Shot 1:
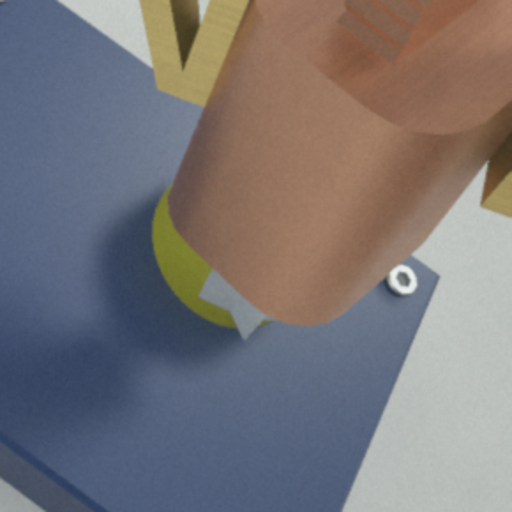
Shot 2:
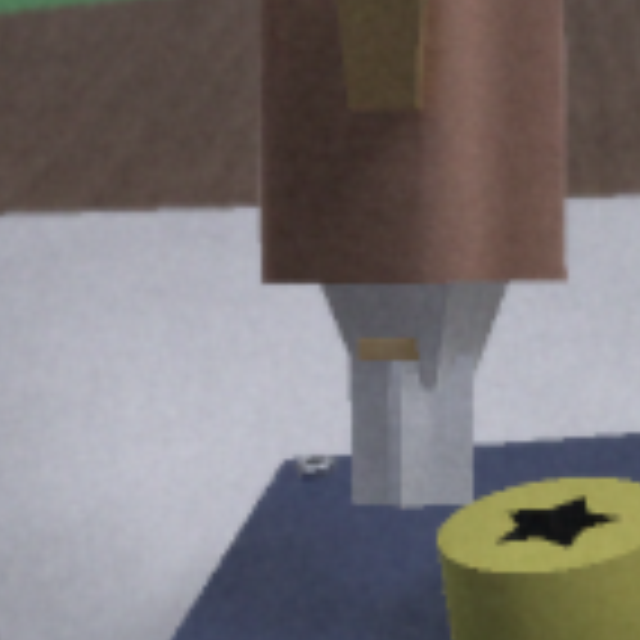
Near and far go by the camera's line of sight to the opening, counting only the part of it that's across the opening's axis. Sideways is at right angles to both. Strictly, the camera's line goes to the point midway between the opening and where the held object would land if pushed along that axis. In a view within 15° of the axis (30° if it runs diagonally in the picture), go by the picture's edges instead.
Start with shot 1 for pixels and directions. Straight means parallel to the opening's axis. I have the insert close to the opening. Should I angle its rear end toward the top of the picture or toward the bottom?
Bottom
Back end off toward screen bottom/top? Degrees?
Toward screen top, 17°
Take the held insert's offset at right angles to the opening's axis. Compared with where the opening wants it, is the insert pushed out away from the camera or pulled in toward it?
Pulled in
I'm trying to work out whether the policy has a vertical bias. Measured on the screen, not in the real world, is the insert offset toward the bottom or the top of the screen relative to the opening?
Bottom
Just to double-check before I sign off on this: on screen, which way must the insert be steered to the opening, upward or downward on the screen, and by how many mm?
Upward, 6.3 mm
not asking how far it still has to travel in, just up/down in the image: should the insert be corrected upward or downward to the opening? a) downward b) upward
b
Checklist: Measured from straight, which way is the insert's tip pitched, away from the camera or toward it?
The tip is pitched 5° away from the camera.
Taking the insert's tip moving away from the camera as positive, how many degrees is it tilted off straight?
5°
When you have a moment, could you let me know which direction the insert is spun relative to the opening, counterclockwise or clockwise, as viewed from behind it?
Clockwise
